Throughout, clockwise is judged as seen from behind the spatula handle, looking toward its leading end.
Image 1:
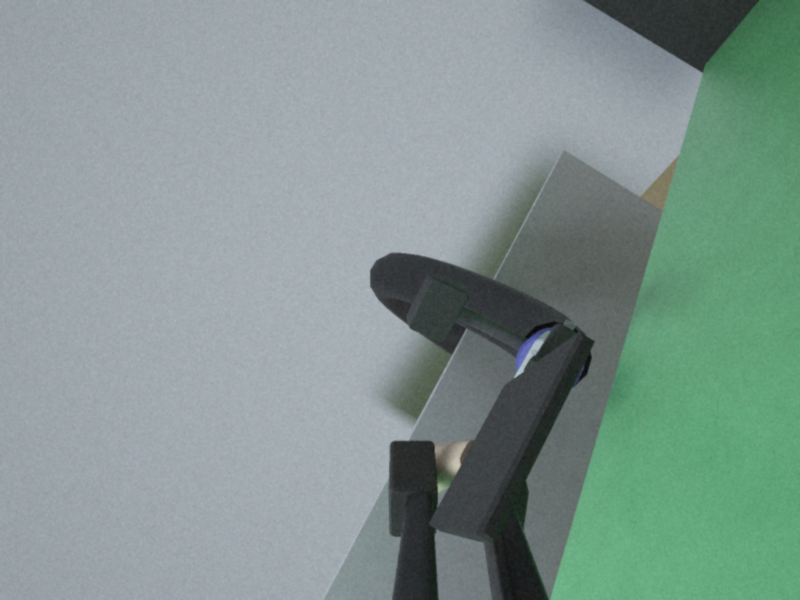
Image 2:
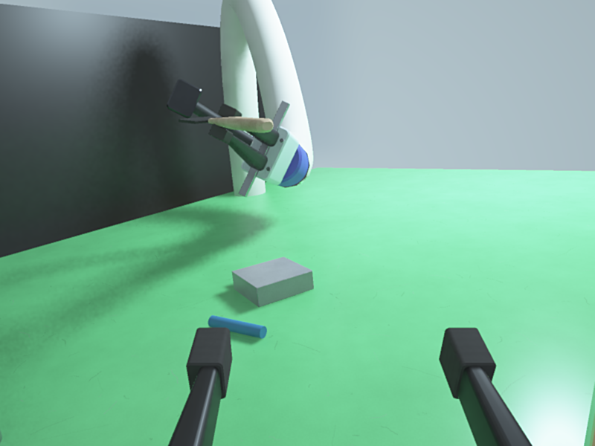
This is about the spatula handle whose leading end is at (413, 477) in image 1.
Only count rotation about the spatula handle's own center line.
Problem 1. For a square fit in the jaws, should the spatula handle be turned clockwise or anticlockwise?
anticlockwise
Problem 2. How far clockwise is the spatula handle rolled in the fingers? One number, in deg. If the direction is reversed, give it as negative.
31.1
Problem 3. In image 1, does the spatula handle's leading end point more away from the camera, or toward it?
away
